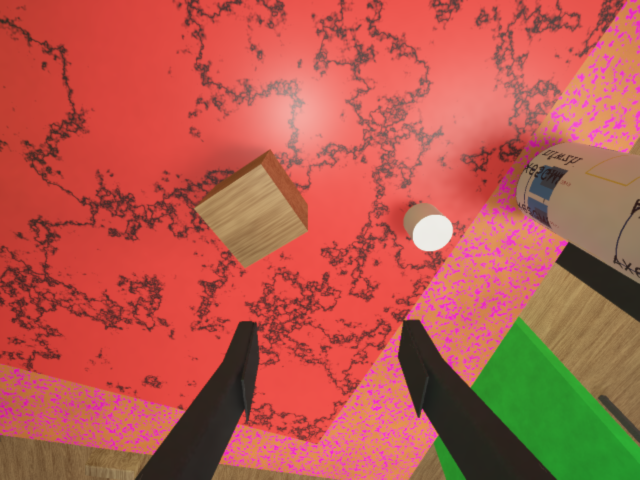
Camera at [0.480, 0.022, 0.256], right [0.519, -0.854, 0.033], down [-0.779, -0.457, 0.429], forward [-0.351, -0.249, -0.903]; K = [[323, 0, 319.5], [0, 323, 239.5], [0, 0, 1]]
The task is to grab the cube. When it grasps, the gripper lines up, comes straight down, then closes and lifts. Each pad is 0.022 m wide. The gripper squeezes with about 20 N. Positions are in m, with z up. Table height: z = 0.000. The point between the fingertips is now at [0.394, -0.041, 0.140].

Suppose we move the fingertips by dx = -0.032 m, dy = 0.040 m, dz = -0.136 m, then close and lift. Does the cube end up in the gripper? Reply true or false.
false
